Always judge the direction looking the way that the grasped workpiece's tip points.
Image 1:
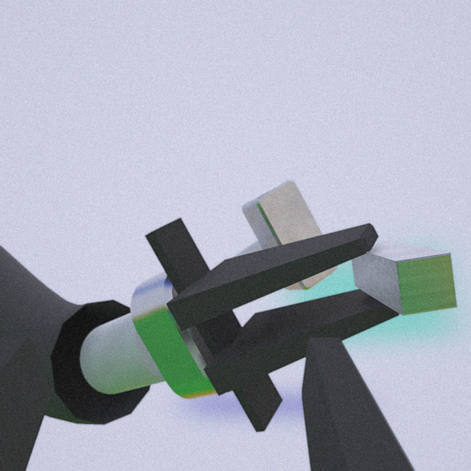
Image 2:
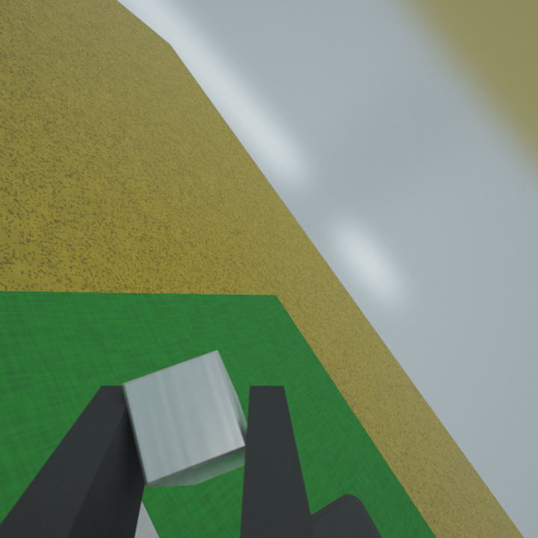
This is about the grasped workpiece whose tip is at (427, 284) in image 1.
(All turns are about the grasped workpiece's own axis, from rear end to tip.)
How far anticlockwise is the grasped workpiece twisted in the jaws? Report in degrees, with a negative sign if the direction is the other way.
20

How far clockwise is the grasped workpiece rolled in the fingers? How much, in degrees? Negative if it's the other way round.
-20

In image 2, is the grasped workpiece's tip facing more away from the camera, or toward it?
away
